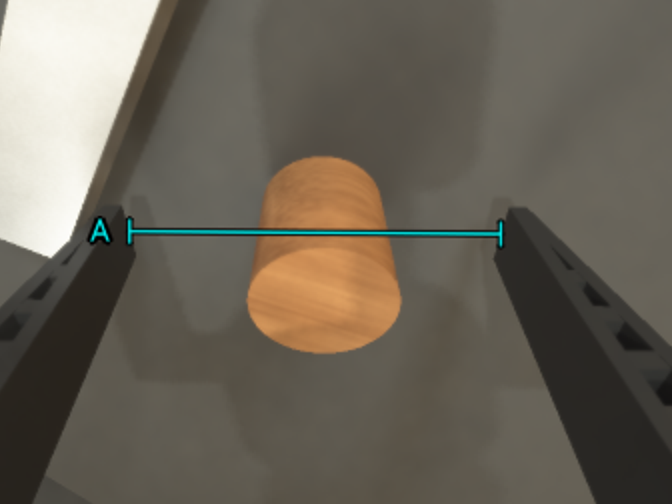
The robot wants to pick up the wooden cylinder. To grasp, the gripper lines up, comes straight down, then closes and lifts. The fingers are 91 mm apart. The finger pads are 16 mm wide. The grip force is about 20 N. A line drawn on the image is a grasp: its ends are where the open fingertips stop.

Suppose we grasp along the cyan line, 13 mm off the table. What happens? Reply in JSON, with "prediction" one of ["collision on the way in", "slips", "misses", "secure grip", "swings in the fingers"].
{"prediction": "secure grip"}
